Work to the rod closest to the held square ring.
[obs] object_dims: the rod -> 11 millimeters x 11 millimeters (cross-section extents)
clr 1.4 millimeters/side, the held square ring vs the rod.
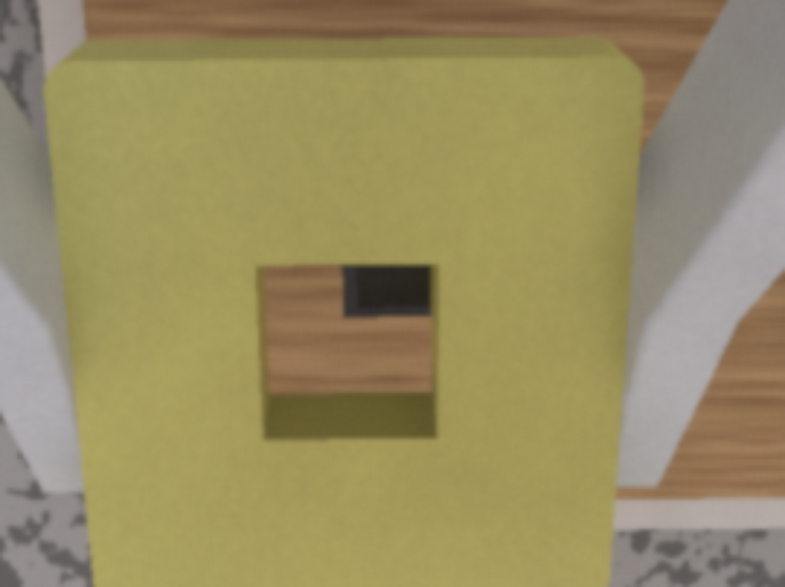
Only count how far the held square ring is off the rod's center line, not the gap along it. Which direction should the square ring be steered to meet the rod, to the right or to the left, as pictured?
It should be steered to the right.
